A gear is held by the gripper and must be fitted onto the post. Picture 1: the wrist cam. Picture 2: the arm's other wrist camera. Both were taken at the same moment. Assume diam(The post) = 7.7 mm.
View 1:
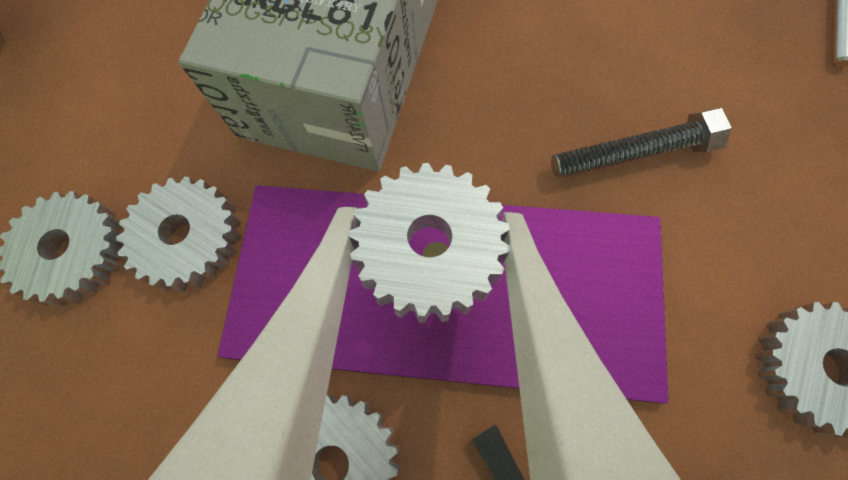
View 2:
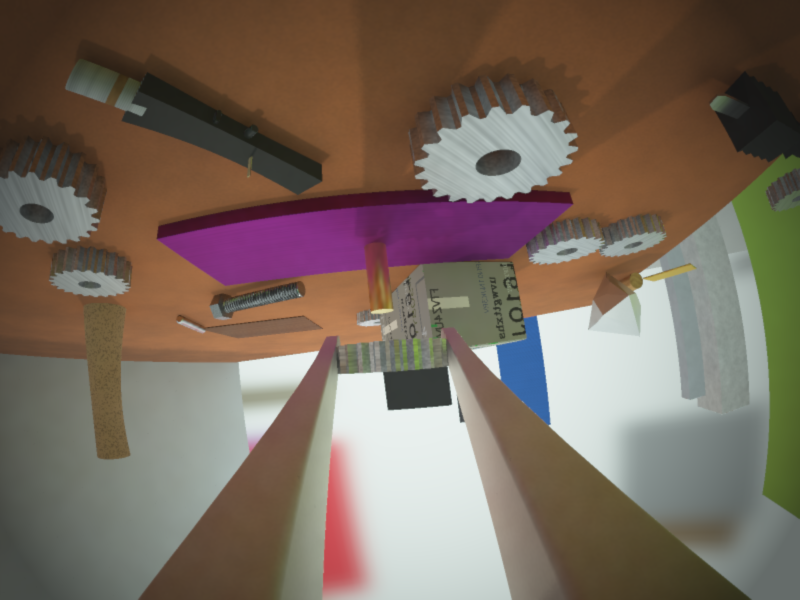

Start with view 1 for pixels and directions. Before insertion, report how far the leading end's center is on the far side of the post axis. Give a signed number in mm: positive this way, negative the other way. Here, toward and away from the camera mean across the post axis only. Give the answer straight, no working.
-1.0
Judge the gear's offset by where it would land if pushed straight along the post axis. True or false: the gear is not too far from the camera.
True
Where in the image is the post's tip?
(437, 255)
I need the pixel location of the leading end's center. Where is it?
(429, 247)
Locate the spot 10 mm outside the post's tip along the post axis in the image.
(436, 244)
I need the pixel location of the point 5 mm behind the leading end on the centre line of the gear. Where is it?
(429, 240)
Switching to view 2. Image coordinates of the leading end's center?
(391, 343)
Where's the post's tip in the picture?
(382, 311)
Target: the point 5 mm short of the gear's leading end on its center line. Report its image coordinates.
(392, 359)
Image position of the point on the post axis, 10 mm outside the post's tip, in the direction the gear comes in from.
(385, 341)
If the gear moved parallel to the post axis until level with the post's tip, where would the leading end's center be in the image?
(387, 310)
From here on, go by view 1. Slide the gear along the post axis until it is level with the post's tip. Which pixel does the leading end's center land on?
(430, 260)
